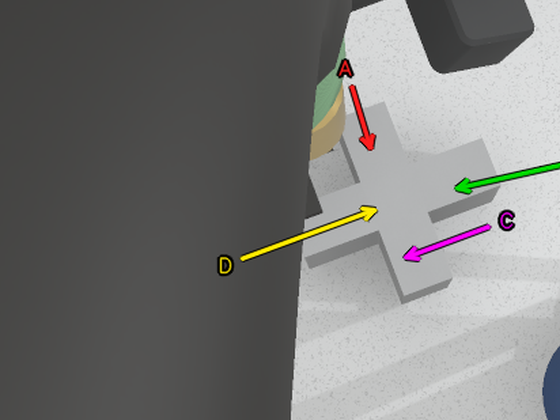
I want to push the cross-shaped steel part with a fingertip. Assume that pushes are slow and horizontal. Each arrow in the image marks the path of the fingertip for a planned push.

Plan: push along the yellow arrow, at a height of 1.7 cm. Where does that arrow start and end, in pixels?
From (242, 258) to (374, 210)

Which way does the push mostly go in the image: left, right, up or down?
right

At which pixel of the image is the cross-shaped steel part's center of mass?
(393, 205)

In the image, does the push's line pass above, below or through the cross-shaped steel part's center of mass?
Through it

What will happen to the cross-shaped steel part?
It slides along with almost no turn.
